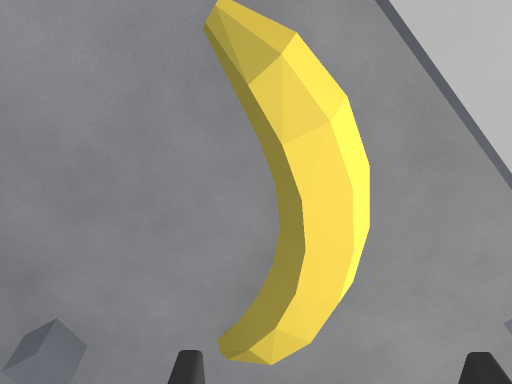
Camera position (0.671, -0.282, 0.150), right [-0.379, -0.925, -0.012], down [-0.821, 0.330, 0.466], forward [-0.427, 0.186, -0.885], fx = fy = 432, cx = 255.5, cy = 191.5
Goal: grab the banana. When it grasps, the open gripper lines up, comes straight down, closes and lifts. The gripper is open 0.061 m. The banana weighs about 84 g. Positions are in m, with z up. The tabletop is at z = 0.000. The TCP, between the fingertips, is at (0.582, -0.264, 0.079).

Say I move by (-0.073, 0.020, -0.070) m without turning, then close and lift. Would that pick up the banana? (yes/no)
no

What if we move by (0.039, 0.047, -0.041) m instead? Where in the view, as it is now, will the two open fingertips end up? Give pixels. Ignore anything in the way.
(27, 225) and (225, 226)

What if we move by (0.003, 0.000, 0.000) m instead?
(199, 373) and (455, 375)
